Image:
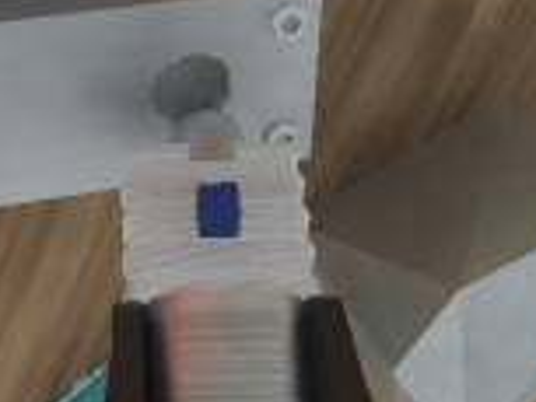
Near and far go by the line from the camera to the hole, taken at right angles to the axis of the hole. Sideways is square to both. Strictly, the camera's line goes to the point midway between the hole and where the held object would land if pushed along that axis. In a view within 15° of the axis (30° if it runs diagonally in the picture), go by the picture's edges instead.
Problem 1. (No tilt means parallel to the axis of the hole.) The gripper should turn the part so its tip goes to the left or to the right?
So the tip goes to the left.
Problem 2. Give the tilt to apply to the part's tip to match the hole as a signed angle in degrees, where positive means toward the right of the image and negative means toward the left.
-18°
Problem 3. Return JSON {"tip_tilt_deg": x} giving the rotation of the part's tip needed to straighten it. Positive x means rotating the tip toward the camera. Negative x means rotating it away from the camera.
{"tip_tilt_deg": -12}
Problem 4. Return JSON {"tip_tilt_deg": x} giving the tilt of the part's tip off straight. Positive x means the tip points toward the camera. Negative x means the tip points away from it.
{"tip_tilt_deg": 12}
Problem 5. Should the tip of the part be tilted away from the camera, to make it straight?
Yes
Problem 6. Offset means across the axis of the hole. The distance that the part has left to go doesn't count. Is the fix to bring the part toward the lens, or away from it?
Toward the lens, 4.5 mm.
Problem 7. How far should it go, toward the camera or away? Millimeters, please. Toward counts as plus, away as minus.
+4.5 mm
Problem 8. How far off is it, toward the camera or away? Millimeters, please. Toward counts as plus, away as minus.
-4.5 mm
